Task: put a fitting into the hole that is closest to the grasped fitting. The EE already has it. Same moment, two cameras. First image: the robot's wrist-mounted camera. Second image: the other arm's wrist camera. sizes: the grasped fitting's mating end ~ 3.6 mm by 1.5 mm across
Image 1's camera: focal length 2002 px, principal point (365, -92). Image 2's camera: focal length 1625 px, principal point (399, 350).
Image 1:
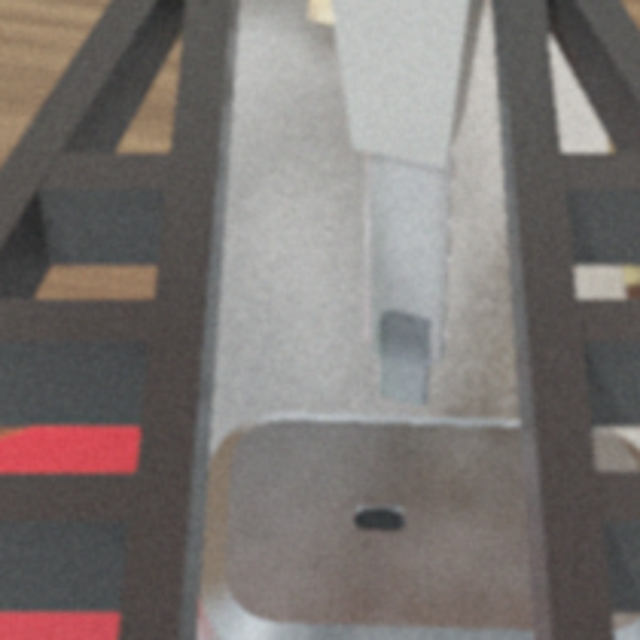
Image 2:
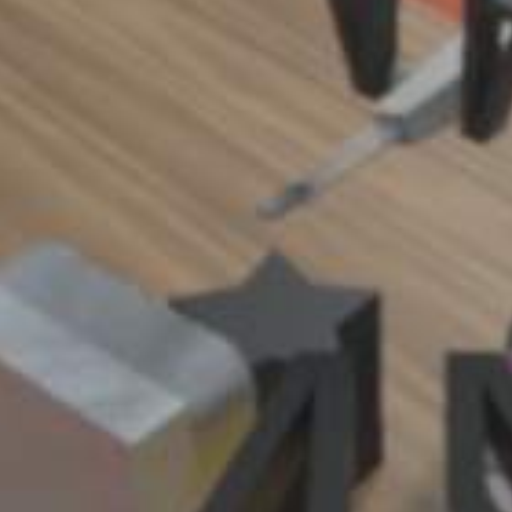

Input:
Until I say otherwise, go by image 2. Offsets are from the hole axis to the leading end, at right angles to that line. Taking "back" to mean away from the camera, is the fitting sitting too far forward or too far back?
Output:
too far forward
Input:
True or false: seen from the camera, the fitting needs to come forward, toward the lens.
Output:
False
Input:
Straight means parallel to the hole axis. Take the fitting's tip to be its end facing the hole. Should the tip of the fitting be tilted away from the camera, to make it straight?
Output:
Yes
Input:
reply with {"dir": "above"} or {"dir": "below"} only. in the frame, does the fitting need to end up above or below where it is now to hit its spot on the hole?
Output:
{"dir": "below"}
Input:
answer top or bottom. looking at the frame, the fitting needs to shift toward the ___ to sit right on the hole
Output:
bottom
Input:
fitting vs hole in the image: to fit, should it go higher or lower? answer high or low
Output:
low
